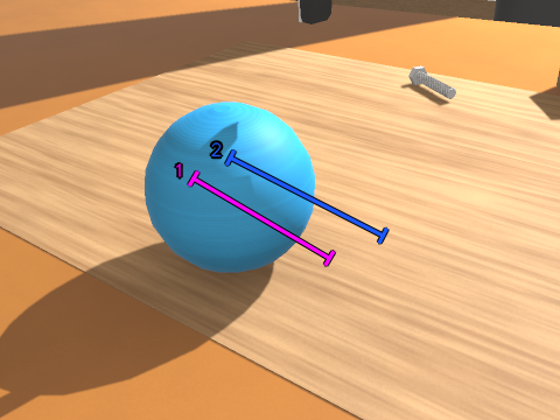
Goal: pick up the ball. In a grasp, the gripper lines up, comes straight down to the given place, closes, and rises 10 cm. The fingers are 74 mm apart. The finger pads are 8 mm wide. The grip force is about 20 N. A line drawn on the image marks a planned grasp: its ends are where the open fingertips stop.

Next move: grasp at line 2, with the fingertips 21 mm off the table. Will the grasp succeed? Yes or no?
No
